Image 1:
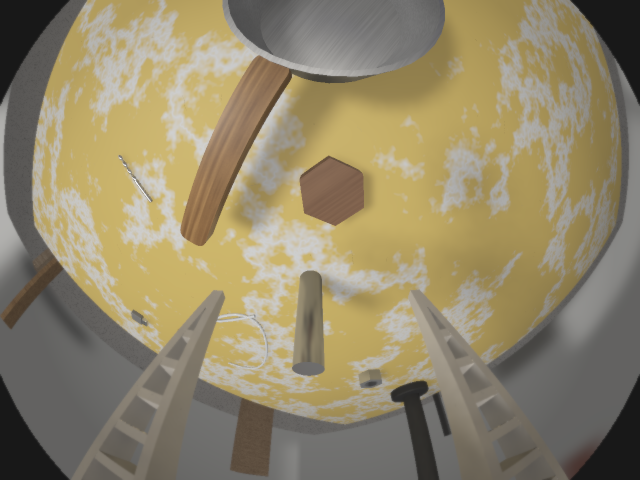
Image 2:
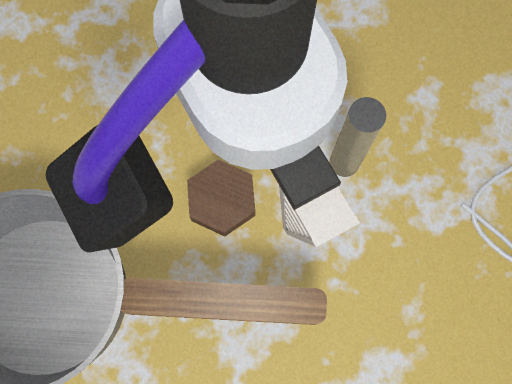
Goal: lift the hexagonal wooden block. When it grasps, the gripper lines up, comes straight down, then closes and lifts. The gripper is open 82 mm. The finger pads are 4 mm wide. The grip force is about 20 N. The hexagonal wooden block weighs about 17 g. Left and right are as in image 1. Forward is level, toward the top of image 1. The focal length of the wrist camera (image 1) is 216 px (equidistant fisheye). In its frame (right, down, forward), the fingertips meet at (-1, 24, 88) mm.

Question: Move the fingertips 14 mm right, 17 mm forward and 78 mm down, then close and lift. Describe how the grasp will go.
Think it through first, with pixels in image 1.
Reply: Open fingertips: (278, 198) and (393, 200)
Their height above the table: 25 mm
Way in: clear.
Between the pads: nothing. They close 9 mm short of it.
Answer: The fingers miss it, and close on air.

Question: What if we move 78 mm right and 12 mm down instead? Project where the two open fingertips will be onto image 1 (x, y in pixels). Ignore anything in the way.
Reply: (394, 276) and (506, 267)

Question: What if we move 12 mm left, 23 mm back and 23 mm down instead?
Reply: (228, 294) and (367, 296)

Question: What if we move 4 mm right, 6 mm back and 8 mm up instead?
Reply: (231, 316) and (419, 313)

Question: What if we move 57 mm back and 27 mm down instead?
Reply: (258, 326) and (375, 325)

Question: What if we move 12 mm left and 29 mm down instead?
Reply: (222, 257) and (370, 258)

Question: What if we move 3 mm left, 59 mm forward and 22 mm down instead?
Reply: (211, 149) and (407, 147)

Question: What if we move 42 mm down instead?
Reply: (247, 245) and (385, 245)

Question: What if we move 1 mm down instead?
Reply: (224, 292) and (408, 292)
